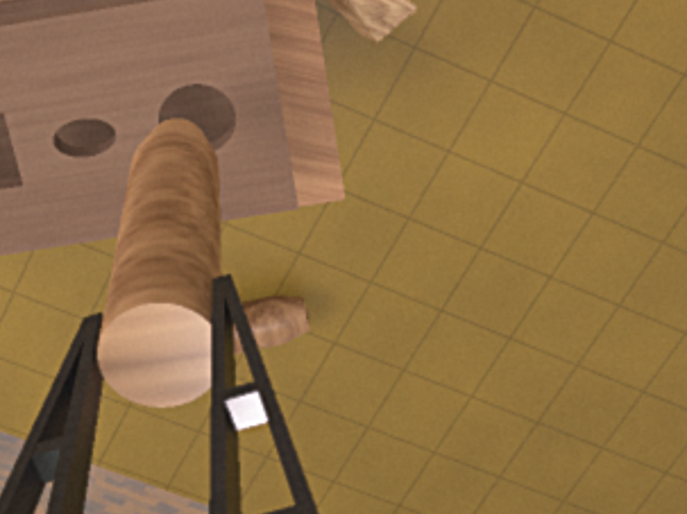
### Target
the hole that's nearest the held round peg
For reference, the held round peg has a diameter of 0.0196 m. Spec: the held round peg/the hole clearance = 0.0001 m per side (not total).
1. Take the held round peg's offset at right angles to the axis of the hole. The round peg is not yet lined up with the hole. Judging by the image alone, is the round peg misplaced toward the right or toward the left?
Toward the left
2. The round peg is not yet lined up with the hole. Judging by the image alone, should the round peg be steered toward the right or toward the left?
Toward the right
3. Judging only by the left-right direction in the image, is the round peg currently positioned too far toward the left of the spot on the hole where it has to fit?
Yes
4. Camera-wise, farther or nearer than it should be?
Nearer
